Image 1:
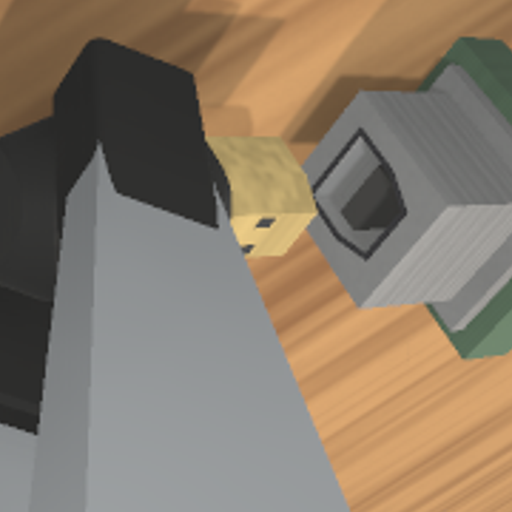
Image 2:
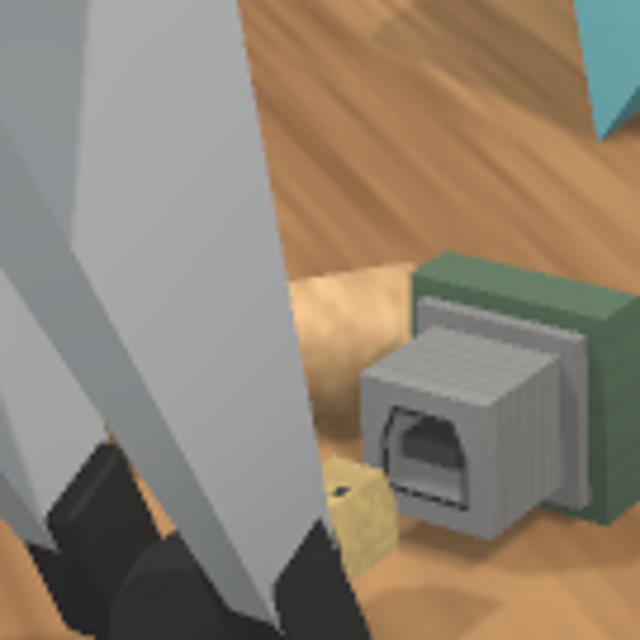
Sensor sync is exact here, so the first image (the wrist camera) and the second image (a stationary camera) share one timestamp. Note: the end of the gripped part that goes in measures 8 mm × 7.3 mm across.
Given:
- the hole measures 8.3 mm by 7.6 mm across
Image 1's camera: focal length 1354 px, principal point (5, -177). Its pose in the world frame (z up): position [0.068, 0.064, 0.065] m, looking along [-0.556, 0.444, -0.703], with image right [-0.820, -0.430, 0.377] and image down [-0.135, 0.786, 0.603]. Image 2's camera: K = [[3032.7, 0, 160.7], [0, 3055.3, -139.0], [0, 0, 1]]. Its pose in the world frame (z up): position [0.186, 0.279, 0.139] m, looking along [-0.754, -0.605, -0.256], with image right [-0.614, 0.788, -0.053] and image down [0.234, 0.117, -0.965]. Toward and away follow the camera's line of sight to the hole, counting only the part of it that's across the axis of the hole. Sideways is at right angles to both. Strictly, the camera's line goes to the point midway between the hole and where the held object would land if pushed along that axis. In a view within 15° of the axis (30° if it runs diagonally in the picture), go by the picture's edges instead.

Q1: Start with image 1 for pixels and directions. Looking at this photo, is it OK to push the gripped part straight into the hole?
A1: Yes. It's lined up and straight, so slide it straight in.
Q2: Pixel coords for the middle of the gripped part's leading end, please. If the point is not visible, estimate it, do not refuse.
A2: (280, 199)
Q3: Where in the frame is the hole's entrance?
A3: (359, 198)
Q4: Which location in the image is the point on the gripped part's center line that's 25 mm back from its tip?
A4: (50, 207)
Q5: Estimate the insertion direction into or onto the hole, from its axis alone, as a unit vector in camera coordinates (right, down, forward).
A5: [0.82, 0.13, 0.56]
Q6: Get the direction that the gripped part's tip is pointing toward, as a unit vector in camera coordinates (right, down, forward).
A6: [0.82, 0.13, 0.56]
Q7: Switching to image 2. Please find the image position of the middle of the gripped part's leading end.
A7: (361, 499)
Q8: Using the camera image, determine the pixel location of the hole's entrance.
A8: (424, 456)
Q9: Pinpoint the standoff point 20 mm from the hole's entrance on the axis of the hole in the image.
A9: (301, 542)
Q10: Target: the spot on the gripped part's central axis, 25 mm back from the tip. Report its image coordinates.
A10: (197, 614)
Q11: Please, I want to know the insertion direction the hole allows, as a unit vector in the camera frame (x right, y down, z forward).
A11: [0.61, -0.23, 0.75]
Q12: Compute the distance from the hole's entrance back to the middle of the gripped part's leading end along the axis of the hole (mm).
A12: 10.3 mm
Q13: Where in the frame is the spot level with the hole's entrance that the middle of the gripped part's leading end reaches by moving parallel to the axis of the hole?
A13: (423, 456)
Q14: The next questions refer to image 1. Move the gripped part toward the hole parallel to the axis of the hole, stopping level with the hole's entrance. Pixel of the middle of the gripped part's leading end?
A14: (359, 197)
